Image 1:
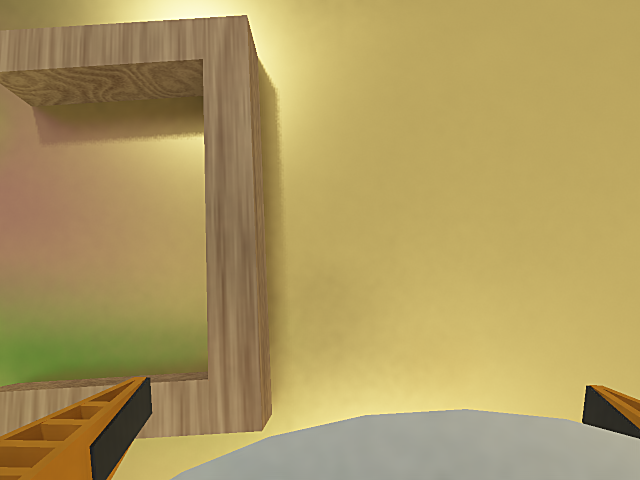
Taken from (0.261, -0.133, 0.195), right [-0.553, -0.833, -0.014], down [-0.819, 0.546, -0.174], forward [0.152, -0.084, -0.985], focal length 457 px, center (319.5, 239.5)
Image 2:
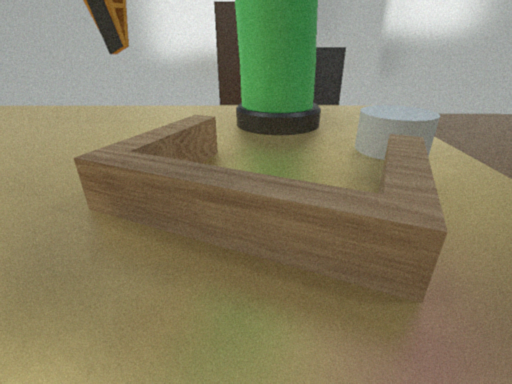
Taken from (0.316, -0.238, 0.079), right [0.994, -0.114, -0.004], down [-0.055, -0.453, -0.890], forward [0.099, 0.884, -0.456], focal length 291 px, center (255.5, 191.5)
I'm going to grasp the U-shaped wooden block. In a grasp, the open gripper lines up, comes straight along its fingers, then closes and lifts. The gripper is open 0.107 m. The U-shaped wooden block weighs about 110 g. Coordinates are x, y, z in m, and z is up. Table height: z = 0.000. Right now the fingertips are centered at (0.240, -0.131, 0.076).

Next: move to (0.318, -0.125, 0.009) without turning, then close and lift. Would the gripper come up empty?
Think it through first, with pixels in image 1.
Open fingertips: (107, 215) and (362, 218)
Their height above the table: 0.009 m
Way in: clear.
The fingers overlap it by 0.023 m from their tips.
Width at the pads: 0.019 m
Once gripped, the pads press on it head-on.
Weight: about 110 g
Center of mass: (169, 220)
The pads can hold that.
Answer: No.
